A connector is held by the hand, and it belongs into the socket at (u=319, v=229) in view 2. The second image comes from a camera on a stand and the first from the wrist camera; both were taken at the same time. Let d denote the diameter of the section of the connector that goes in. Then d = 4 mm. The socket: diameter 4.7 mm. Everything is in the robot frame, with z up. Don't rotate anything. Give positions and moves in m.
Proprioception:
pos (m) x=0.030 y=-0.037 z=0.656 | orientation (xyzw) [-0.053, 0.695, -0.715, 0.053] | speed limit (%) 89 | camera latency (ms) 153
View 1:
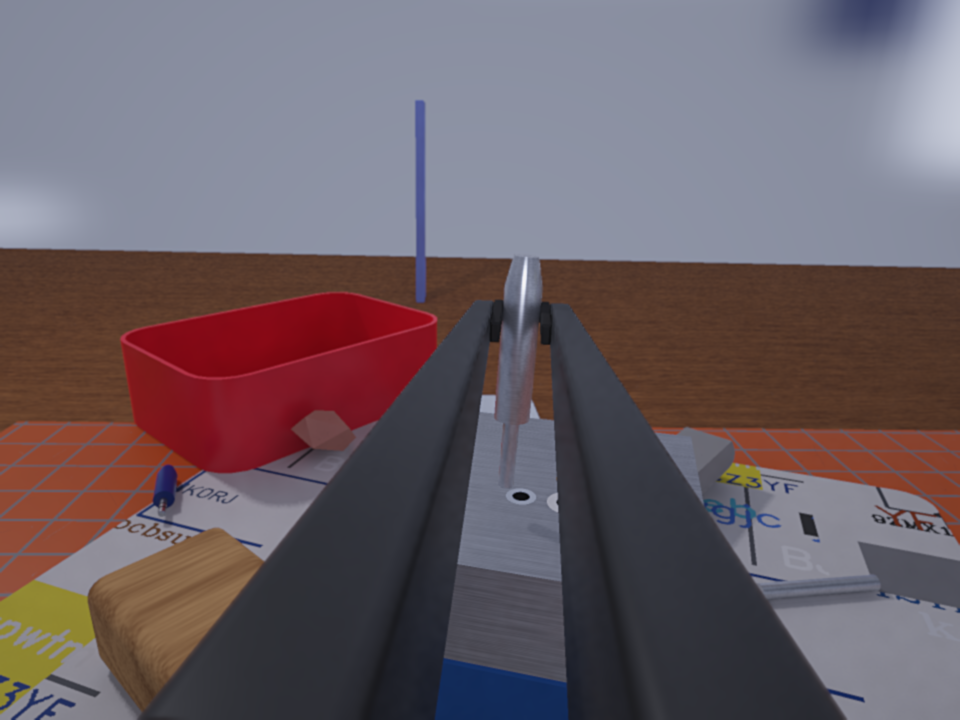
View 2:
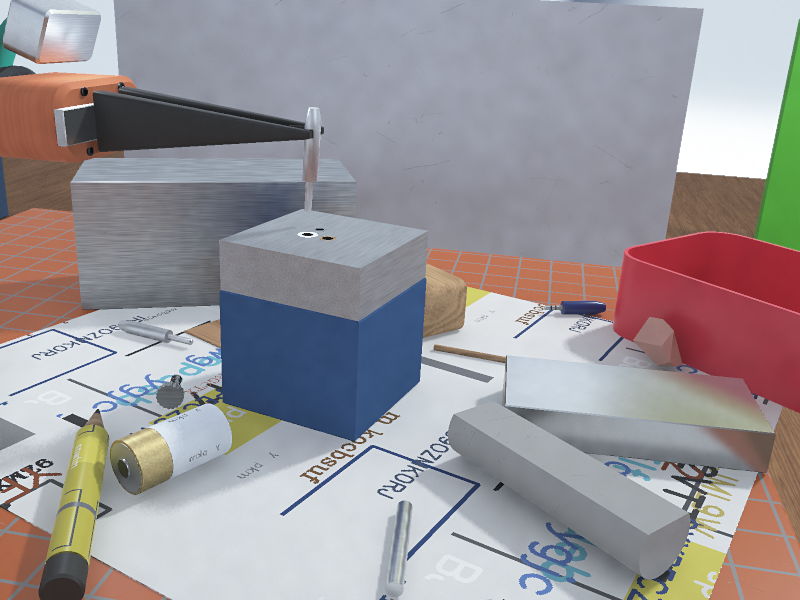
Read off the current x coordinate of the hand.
0.030 m
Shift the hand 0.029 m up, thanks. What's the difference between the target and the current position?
x=0.000 y=0.000 z=0.029
